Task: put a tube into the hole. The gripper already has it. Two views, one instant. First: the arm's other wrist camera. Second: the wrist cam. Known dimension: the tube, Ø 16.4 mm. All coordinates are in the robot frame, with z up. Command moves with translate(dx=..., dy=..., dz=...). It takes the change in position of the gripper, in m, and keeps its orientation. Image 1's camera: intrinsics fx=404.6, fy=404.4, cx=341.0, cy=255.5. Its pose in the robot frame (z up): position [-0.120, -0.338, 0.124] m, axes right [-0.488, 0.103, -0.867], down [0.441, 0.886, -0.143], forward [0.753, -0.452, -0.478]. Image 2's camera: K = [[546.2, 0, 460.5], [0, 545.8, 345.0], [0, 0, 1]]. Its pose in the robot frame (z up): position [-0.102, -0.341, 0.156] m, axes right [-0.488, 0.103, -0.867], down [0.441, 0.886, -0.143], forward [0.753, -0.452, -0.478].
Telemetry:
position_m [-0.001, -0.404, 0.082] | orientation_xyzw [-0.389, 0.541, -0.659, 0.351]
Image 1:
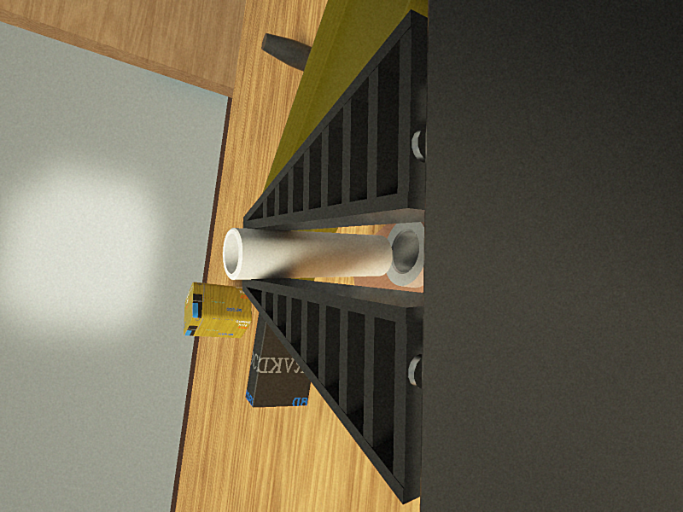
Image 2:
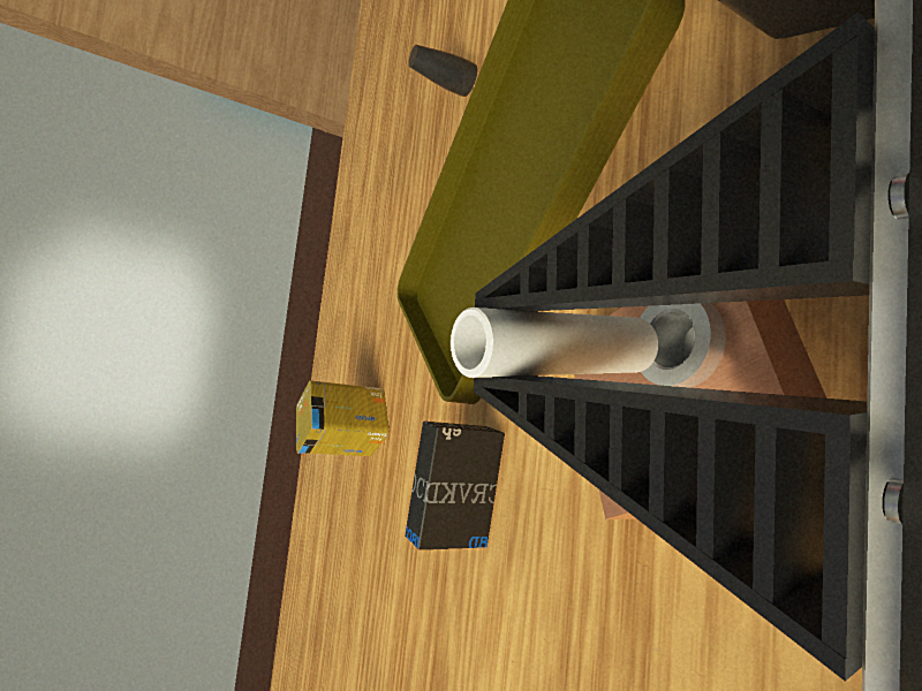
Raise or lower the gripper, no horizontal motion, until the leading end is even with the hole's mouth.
translate(dx=0.000, dy=0.000, dz=-0.009)
